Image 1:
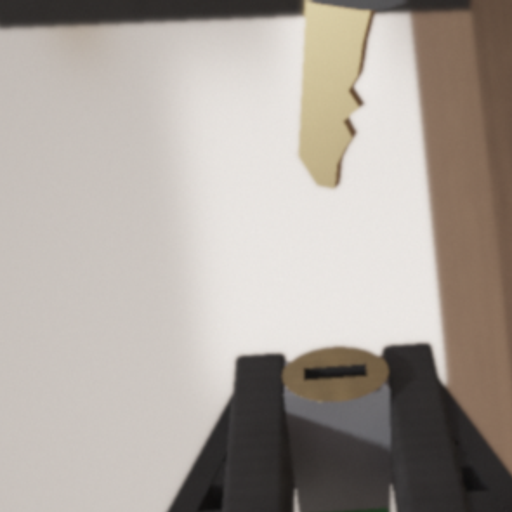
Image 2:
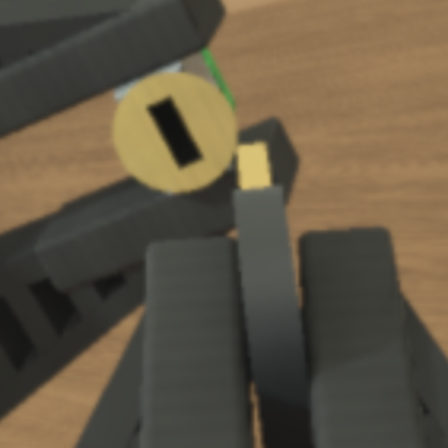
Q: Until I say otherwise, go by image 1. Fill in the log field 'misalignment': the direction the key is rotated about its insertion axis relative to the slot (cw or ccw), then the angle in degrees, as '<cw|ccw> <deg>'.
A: cw 20

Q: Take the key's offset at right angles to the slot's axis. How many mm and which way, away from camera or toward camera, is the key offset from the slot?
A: 8.5 mm away from the camera.

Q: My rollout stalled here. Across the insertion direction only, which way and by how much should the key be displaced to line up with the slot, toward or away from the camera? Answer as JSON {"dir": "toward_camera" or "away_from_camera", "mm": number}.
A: {"dir": "toward_camera", "mm": 8.5}

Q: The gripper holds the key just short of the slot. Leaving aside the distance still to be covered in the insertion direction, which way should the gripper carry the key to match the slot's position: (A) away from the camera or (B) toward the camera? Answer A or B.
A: B

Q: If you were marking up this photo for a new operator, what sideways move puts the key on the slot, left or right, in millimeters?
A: Left, 0.8 mm

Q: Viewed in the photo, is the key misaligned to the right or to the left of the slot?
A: Right

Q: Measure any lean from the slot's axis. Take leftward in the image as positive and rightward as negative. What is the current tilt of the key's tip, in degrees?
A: 8°
